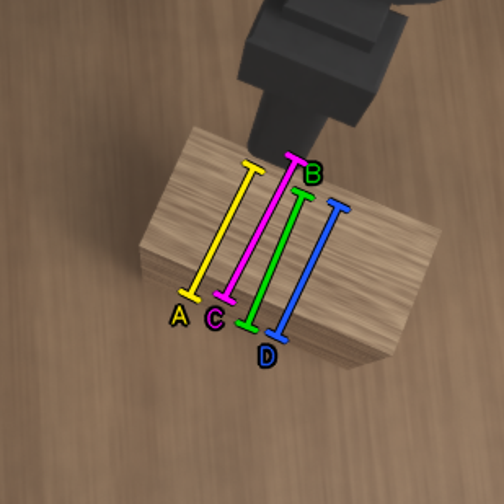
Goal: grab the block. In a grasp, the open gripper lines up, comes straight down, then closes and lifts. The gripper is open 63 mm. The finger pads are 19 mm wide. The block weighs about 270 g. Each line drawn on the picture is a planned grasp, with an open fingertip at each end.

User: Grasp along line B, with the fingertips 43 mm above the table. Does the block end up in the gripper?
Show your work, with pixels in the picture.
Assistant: Open fingertips: [246, 326] and [302, 194]
Way in: clear.
The fingers overlap it by 37 mm from their tips.
Width at the pads: 52 mm
Once gripped, the pads press on it head-on.
Weight: about 270 g
Center of mass: [276, 258], 1 mm horizontally from the middle of where it's gripped
The pads can hold that.
Answer: Yes.
